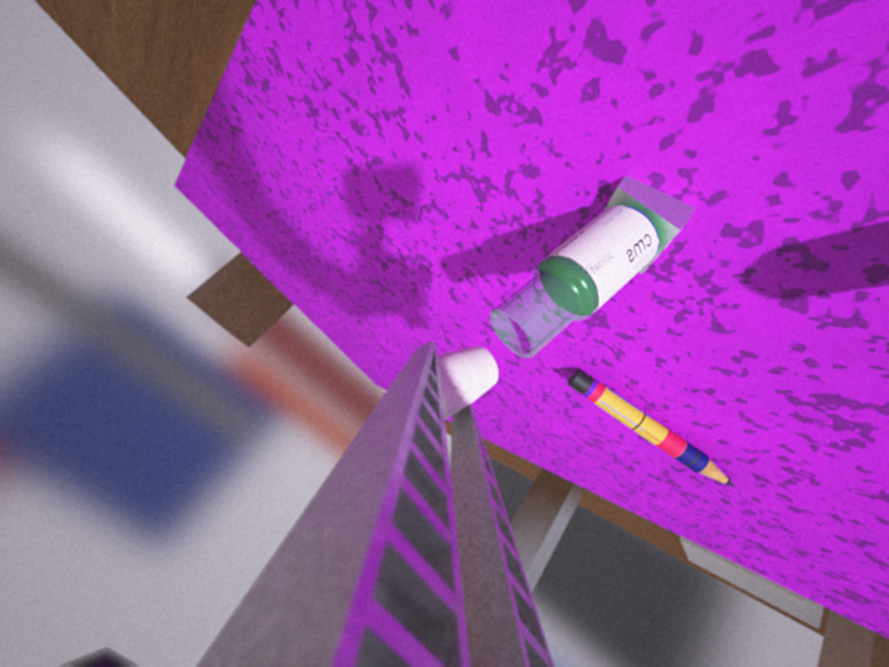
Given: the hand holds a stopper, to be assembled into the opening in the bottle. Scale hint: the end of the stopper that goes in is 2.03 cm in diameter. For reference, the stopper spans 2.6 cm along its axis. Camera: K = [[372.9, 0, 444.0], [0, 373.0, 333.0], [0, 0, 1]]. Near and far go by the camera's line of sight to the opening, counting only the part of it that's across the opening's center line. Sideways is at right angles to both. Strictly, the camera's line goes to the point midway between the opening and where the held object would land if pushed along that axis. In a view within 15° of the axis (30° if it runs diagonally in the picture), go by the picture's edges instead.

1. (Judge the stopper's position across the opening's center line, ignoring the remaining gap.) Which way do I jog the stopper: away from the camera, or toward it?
away

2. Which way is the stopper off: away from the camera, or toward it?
toward

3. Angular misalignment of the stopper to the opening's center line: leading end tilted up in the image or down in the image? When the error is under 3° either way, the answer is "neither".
Down

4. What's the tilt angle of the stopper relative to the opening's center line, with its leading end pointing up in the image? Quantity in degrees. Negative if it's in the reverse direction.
-13

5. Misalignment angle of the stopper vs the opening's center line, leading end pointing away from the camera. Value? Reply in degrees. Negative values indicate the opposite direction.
17

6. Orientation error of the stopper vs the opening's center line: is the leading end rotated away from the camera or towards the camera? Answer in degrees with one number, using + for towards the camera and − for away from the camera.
-17

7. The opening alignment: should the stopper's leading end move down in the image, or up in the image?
Up

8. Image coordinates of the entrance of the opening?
(511, 334)

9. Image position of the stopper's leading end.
(483, 366)

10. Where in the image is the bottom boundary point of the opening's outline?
(528, 353)

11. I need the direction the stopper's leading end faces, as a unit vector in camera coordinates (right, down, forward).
[0.80, -0.31, 0.52]

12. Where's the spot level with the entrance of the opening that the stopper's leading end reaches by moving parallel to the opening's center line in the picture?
(518, 335)

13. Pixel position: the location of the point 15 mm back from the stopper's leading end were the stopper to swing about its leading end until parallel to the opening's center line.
(453, 391)
